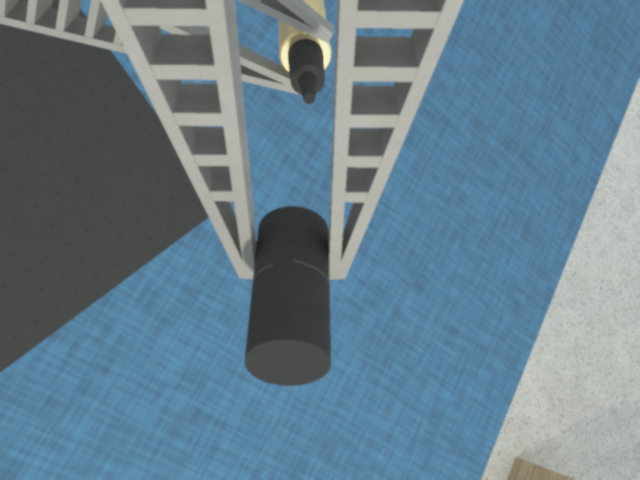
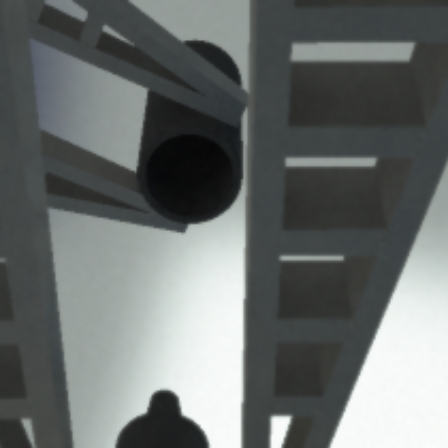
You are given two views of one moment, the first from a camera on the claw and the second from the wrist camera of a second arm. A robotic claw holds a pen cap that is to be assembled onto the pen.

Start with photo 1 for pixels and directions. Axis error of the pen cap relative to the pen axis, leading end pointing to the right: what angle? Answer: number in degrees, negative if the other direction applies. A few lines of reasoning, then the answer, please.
Leading end at (293, 230)
30 mm back along its center line: (288, 348)
If it were straight, that would be at (298, 348)
The difference has a component of 9.8 px to the left
At about 5.52 px/mm, that's 9.8 / 5.52 = 1.8 mm
Its rear end leans asin(1.8 / 30) = 3° that way, so its leading end points to the right
Answer: 3
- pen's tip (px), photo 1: (309, 98)
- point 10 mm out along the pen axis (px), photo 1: (311, 119)
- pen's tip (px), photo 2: (164, 401)
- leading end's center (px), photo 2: (189, 176)
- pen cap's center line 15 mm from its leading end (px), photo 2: (192, 133)
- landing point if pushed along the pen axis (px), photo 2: (187, 360)
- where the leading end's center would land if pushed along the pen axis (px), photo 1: (288, 99)
